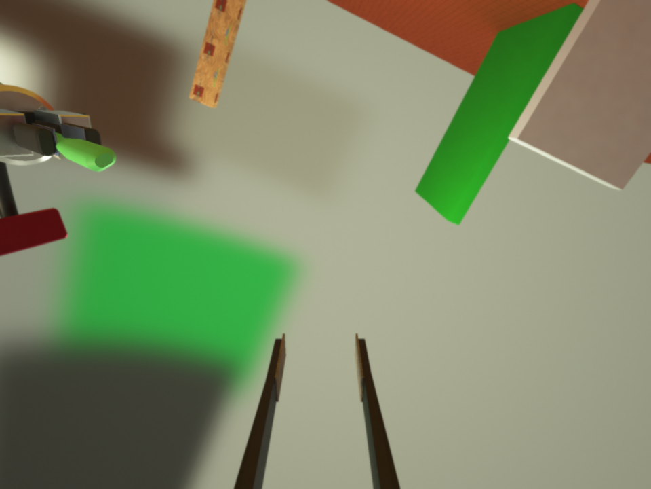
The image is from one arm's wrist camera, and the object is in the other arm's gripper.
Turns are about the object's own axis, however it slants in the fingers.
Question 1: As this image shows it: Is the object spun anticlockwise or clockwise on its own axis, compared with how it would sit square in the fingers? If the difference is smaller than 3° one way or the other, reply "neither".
Anticlockwise

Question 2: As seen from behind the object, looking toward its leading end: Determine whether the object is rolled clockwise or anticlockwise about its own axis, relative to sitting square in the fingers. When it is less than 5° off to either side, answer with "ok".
Clockwise
